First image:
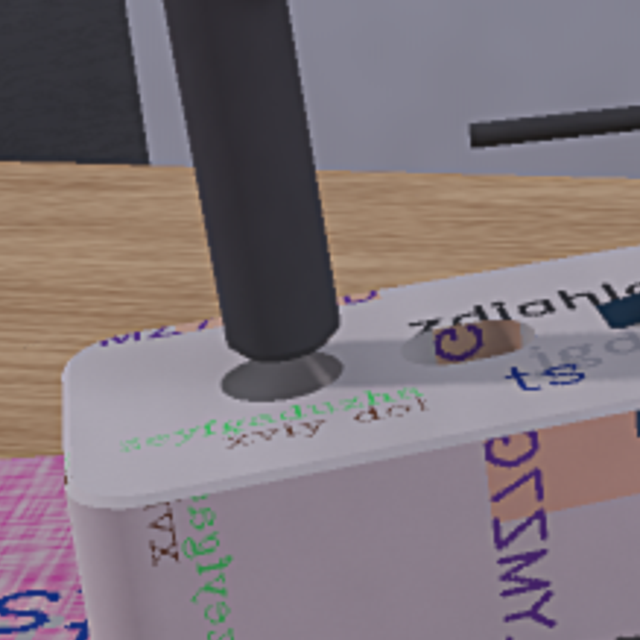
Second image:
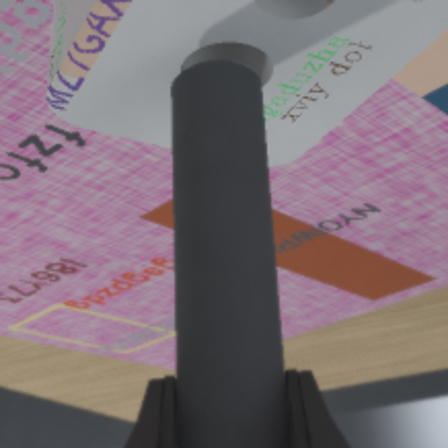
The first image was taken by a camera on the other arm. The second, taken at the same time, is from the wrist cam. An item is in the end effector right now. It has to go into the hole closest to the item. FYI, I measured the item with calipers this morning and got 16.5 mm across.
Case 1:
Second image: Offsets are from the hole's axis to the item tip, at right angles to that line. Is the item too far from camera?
No

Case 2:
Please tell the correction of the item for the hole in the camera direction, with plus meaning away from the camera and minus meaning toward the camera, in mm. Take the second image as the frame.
+3 mm

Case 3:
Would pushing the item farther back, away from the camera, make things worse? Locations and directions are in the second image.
No

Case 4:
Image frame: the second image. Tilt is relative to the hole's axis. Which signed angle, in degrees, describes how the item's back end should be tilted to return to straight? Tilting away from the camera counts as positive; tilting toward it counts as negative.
-2.5°

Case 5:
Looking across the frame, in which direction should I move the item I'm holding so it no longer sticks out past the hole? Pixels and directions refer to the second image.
To the right.

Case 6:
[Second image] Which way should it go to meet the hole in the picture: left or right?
Right
